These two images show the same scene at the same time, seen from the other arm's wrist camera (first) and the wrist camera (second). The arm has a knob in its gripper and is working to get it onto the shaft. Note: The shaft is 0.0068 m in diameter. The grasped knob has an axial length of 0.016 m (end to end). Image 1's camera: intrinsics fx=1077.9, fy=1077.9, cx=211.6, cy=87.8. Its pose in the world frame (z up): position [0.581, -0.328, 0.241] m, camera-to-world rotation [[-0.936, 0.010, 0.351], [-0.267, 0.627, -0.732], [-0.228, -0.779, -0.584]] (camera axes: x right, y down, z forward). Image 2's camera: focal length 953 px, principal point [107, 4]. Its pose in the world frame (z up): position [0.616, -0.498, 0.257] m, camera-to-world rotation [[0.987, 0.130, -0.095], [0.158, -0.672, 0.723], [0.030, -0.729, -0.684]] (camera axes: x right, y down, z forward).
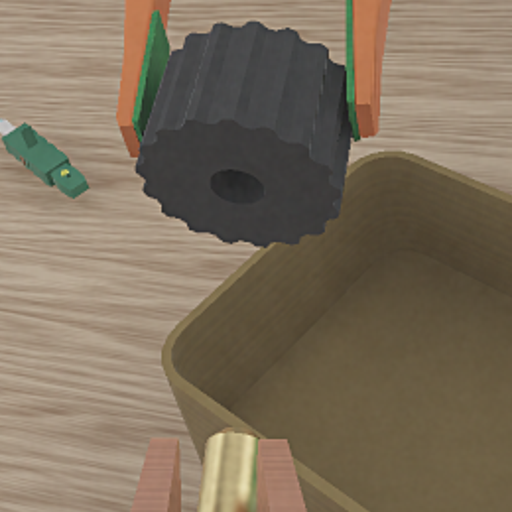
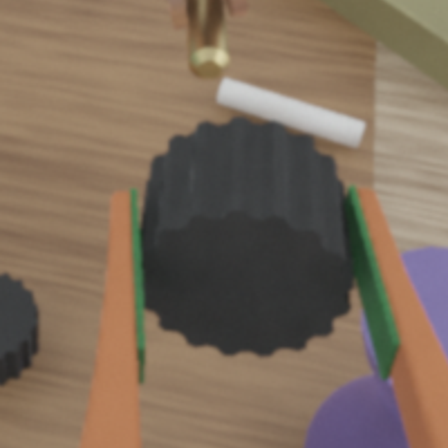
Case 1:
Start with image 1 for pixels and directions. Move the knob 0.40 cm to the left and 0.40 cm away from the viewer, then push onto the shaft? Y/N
No. That move goes the wrong way. Swing the knob's tail end 4.6 degrees to the left and 3.7 degrees away from the viewer, pivoting on its leading end. Move the knob 0.40 cm to the right and 0.40 cm away from the viewer. Then slide it straight on.
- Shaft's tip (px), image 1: [239, 435]
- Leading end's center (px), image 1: [237, 187]
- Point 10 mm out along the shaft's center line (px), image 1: [248, 354]
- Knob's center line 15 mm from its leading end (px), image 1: [258, 98]
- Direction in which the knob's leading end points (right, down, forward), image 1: [-0.21, 0.74, -0.64]
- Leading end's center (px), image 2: [243, 191]
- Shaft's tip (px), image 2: [209, 69]
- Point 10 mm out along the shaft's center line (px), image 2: [212, 111]
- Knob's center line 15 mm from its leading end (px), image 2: [242, 280]
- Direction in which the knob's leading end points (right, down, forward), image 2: [0.13, -0.56, 0.82]
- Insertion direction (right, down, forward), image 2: [0.04, -0.59, 0.80]
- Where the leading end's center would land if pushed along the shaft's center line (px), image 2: [228, 46]
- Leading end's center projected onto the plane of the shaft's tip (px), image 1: [204, 412]

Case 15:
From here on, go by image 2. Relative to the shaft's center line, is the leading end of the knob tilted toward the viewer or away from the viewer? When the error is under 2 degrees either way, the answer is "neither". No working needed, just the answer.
Away

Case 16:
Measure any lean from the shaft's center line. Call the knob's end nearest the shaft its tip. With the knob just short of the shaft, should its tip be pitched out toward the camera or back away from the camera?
Out toward the camera
